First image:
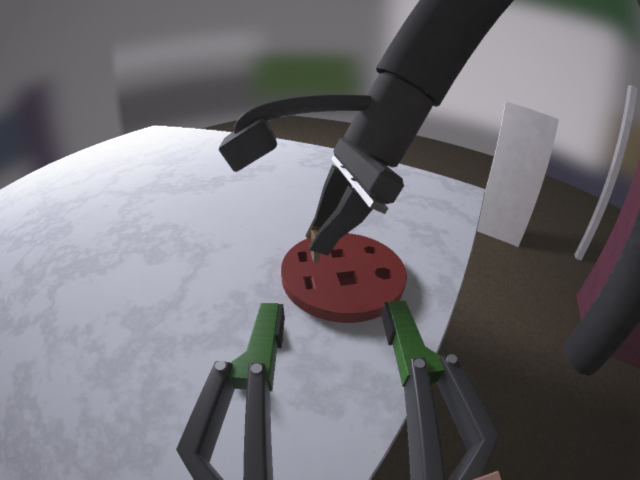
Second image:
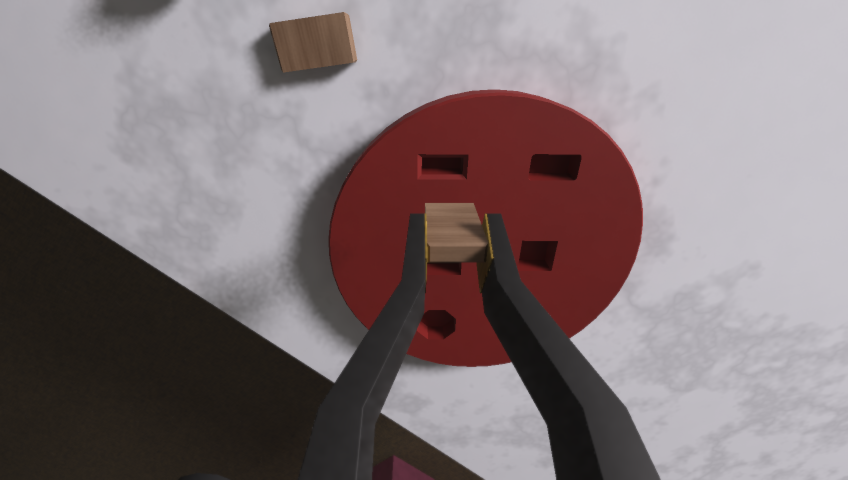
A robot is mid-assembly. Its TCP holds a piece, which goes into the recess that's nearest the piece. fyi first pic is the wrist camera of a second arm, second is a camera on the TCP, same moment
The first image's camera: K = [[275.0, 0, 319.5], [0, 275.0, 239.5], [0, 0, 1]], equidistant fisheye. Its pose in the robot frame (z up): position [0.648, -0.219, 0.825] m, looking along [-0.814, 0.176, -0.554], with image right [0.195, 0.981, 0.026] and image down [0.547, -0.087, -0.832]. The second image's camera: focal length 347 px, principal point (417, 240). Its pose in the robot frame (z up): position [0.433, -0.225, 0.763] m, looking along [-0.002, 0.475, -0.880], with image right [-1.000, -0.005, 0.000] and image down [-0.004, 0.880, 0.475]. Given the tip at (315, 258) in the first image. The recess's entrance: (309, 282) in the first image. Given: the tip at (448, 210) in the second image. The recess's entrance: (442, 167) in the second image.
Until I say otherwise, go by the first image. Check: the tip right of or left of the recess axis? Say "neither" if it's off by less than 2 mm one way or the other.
right

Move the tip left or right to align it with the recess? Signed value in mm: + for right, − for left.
-6.2

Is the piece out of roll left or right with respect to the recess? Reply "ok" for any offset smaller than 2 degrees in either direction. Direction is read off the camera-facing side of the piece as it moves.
ok

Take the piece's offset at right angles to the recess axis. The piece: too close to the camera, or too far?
Too far

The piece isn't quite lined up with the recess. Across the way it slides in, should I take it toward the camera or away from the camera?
toward

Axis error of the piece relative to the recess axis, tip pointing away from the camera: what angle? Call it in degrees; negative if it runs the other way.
0

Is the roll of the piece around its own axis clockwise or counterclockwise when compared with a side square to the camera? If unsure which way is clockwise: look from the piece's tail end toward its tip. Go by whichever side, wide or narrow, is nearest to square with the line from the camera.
counterclockwise
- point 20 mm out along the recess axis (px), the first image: (309, 268)
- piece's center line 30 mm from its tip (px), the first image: (315, 234)
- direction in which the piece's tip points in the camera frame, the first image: [-0.03, 0.83, 0.55]
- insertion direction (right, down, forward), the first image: [-0.03, 0.83, 0.55]
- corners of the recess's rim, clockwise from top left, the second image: (421, 158), (464, 158), (463, 175), (421, 175)
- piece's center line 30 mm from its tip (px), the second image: (457, 252)
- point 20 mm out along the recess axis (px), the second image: (446, 182)
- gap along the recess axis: 33.2 mm
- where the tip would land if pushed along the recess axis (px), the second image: (442, 181)
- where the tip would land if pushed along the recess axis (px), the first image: (314, 281)
